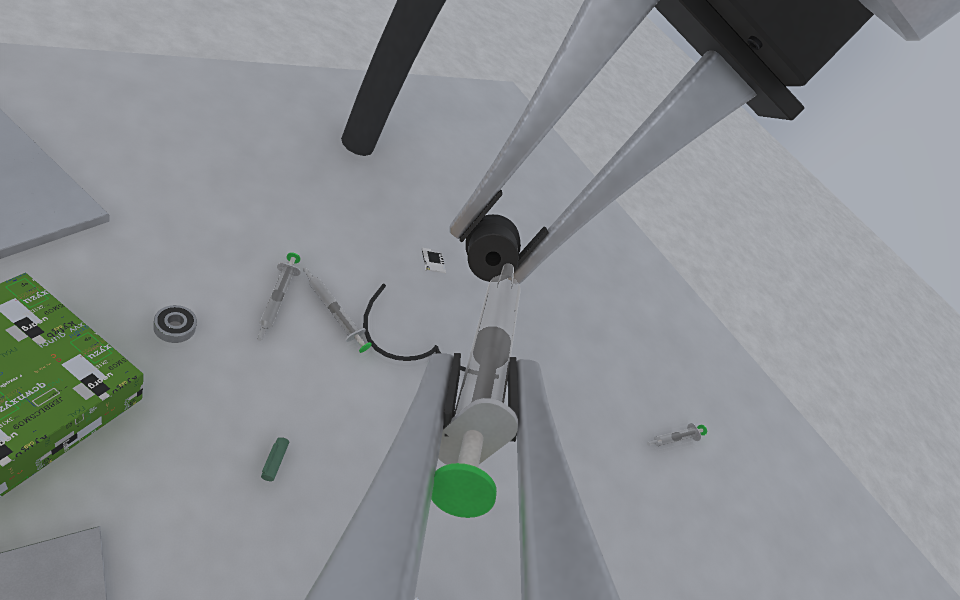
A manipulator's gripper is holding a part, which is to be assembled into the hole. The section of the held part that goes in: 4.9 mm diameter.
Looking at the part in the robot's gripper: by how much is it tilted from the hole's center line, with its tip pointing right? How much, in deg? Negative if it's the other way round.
7

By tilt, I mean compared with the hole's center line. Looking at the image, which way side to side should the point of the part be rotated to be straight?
Left

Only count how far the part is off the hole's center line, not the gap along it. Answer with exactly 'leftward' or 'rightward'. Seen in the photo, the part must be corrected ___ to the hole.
leftward

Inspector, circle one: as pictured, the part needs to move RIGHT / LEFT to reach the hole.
Left

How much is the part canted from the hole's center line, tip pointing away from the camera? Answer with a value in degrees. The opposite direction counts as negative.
-4

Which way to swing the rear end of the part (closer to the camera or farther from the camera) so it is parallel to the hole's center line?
Closer

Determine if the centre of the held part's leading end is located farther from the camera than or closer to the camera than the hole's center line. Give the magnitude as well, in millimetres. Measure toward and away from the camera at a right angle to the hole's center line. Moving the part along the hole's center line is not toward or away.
Closer, 3 mm

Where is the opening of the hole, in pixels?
(493, 258)

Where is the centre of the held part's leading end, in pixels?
(508, 268)

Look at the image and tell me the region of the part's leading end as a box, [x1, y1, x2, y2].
[502, 263, 514, 273]

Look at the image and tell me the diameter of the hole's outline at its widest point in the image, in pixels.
16 px

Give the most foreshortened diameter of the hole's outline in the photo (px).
15 px

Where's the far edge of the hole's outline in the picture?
(493, 266)

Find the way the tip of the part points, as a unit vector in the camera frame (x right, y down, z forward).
[0.13, -0.48, 0.87]

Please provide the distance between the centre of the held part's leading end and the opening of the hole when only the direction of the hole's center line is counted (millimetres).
18 mm

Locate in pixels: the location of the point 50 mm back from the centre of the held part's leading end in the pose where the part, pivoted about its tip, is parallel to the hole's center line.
(514, 336)

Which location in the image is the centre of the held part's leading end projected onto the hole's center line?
(493, 276)

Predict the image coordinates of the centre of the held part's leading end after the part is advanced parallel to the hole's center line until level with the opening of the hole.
(506, 251)

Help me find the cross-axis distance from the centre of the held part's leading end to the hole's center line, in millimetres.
6 mm
